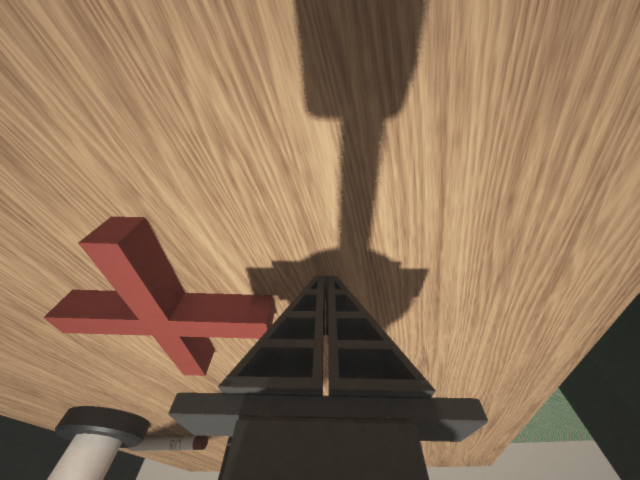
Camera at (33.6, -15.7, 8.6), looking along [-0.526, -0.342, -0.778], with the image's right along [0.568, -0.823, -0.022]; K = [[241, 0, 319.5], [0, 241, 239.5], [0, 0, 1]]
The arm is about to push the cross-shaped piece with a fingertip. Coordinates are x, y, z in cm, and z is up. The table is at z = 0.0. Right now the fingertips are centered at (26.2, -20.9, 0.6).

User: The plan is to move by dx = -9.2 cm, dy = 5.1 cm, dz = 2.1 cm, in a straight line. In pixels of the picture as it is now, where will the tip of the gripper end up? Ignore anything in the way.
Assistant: (156, 362)

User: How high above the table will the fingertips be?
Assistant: 2.7 cm

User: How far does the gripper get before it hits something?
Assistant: About 3.3 cm
